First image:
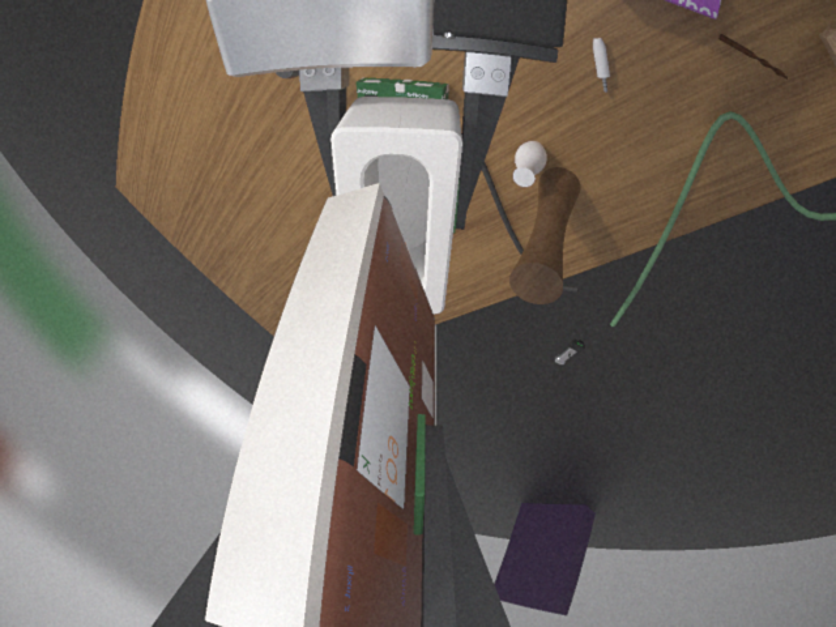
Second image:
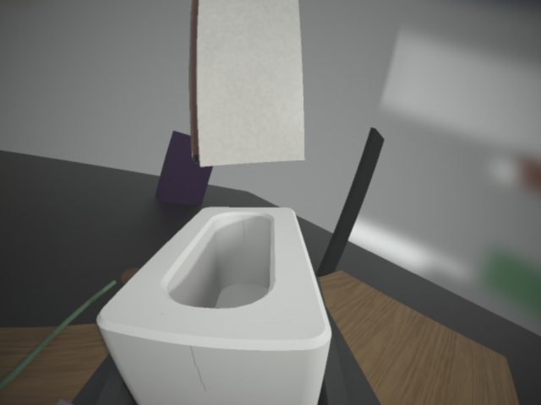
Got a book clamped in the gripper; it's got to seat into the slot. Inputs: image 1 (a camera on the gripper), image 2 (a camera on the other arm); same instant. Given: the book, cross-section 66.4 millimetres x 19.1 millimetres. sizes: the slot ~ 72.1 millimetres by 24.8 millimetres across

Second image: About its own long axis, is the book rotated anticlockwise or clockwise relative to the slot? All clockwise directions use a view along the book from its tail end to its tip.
anticlockwise

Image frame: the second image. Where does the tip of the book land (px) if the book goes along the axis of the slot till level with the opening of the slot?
(229, 247)

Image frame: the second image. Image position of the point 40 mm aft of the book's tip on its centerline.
(223, 22)

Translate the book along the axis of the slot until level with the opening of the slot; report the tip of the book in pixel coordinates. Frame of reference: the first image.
(396, 224)

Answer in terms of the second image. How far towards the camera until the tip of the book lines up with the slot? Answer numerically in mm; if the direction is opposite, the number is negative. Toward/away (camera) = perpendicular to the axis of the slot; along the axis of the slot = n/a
-6

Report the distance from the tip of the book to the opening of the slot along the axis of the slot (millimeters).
28 mm

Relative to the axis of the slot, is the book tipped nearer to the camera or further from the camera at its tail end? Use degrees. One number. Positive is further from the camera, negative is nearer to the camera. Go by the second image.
-1

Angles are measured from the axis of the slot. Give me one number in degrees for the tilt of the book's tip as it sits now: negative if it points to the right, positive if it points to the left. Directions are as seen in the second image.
-2°

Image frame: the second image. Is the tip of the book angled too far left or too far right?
Too far right

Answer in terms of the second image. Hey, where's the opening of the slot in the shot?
(232, 240)

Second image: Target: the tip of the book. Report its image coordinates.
(225, 153)

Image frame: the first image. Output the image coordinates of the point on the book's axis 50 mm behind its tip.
(374, 394)

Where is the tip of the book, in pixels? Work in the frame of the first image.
(389, 271)

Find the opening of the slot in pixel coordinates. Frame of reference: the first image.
(396, 236)

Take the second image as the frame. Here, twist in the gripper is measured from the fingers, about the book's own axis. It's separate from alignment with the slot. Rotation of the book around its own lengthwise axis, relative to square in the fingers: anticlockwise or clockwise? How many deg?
anticlockwise, 18°

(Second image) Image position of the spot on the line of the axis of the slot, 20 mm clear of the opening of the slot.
(230, 179)

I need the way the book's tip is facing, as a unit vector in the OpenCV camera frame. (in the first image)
[0.03, -0.73, 0.69]

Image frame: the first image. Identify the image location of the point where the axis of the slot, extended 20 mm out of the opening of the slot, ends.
(391, 268)
